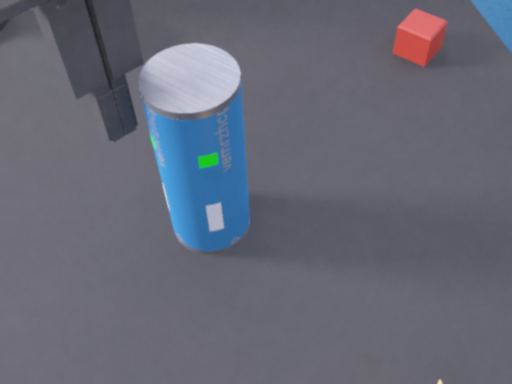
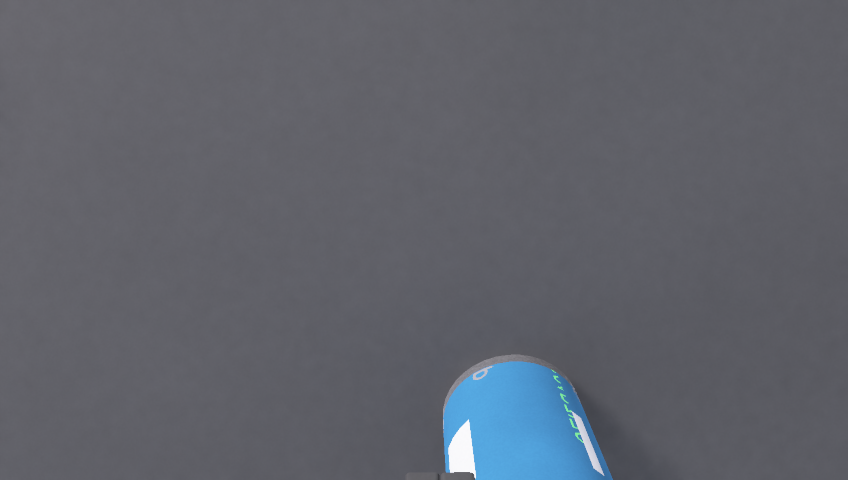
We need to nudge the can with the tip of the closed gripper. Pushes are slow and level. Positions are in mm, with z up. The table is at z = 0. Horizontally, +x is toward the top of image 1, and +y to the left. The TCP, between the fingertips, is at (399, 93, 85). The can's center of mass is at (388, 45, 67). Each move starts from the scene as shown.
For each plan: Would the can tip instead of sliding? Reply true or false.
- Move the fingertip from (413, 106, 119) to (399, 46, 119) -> true
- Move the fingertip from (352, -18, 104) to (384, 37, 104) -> true
